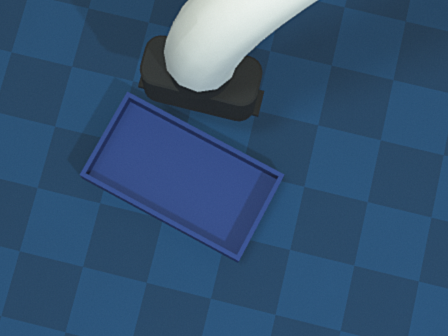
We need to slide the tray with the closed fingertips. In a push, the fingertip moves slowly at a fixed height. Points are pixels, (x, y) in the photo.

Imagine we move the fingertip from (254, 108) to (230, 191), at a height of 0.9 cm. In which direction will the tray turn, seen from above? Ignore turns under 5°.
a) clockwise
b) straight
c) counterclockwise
a
